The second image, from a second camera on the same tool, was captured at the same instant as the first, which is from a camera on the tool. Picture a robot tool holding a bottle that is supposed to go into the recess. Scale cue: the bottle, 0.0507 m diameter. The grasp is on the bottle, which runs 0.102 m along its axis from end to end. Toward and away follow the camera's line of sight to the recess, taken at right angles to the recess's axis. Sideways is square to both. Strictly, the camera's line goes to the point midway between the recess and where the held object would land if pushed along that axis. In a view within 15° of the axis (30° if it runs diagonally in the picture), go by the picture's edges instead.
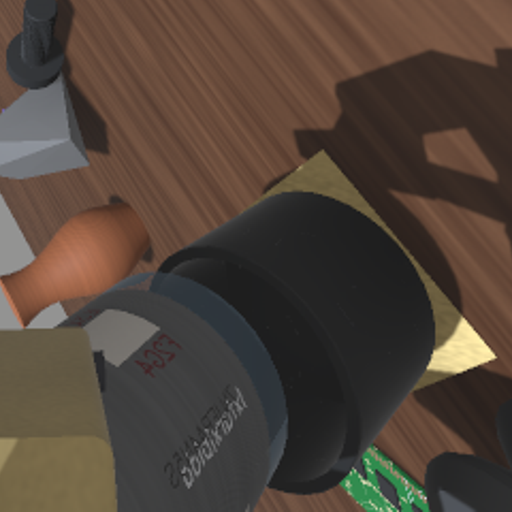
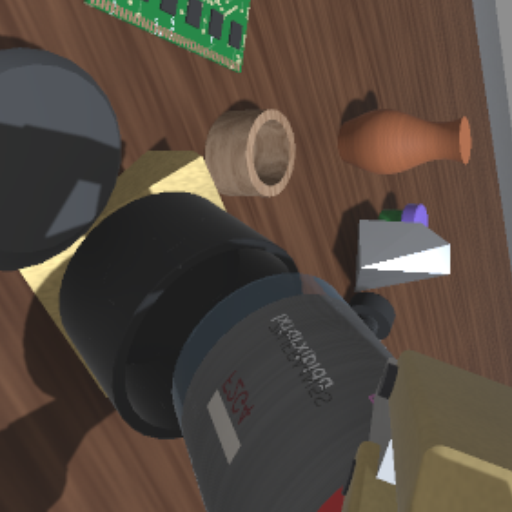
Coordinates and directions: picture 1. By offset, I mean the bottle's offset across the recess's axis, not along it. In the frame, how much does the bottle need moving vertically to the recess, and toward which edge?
5.8 mm, toward the bottom edge
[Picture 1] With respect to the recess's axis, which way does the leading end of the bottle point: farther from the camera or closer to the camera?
Farther
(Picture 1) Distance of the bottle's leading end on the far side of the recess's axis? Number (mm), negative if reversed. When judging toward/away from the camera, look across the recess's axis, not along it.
5.4
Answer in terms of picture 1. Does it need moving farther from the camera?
No.
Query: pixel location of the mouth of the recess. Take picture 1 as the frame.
(238, 365)
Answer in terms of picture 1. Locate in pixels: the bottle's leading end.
(182, 376)
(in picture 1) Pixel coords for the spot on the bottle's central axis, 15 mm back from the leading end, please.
(153, 409)
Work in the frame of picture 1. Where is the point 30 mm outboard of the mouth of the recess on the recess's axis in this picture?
(161, 433)
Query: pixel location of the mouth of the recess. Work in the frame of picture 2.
(220, 336)
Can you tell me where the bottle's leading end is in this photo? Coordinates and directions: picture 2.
(265, 353)
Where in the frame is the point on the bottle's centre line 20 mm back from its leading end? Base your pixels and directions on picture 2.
(292, 400)
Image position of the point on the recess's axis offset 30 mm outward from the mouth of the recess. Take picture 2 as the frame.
(279, 393)
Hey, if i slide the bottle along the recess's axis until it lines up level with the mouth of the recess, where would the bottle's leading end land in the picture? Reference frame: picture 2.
(243, 333)
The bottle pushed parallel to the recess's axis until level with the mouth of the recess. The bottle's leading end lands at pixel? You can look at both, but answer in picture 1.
(210, 353)
